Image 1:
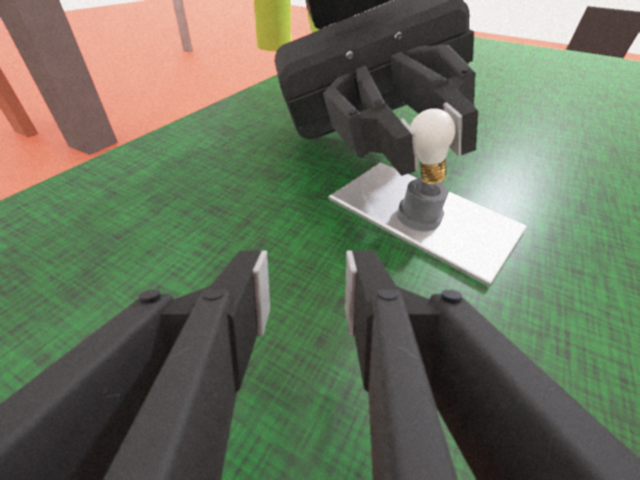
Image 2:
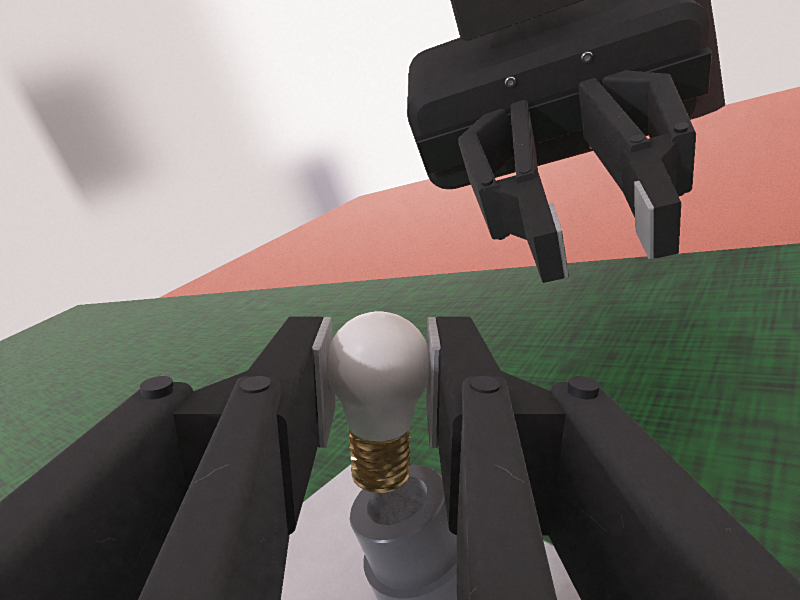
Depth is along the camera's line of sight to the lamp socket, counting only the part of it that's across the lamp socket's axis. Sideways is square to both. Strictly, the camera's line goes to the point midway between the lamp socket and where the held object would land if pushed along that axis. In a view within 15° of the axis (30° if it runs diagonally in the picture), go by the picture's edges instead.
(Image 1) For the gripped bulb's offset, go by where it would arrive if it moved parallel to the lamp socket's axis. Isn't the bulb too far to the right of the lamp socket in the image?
Yes
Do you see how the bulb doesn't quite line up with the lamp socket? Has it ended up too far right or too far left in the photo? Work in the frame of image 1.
It's ended up too far right.
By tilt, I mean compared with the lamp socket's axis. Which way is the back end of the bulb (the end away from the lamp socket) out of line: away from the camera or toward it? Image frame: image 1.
Toward it
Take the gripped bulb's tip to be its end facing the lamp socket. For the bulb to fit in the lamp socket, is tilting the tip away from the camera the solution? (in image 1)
No
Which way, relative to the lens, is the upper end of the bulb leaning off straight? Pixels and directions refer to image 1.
Toward the lens
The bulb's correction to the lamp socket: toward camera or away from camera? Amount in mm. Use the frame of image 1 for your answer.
Toward camera, 1 mm.
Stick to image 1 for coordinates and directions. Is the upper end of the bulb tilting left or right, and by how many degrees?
Left, 16 degrees
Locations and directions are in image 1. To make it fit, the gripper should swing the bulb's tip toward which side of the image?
Left
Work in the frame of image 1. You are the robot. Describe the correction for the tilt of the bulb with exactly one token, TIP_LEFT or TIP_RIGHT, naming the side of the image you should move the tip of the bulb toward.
TIP_LEFT
